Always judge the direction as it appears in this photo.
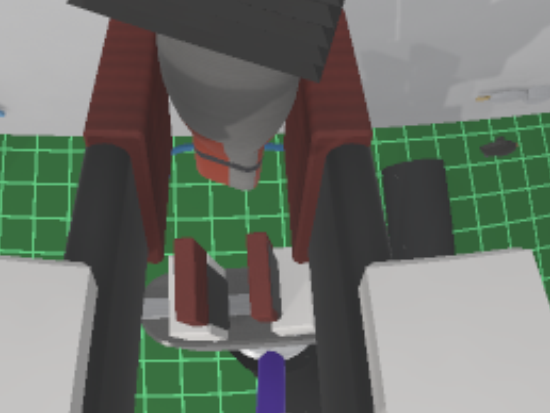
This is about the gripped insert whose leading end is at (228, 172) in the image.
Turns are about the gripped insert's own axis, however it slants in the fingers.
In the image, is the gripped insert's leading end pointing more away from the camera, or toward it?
Away
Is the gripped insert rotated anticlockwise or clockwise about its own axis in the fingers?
Clockwise
